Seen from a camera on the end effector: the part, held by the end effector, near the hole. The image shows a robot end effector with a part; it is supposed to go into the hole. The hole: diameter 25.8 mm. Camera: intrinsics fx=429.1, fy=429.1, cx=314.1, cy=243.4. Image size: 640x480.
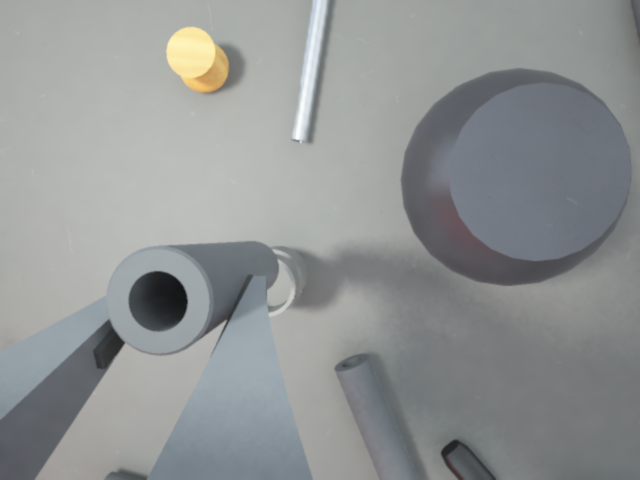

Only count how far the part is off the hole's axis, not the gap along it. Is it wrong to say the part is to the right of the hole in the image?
No

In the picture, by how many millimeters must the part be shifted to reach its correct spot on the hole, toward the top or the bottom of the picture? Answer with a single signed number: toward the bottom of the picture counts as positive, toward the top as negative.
+13.5 mm

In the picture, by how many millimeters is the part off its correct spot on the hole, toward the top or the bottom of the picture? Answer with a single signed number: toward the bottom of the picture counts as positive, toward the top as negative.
-13.5 mm

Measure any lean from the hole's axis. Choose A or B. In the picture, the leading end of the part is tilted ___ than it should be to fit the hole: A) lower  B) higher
A

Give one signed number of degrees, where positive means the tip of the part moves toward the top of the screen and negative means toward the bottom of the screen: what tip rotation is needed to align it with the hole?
2

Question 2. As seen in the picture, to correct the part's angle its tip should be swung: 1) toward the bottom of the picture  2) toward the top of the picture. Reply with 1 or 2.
2
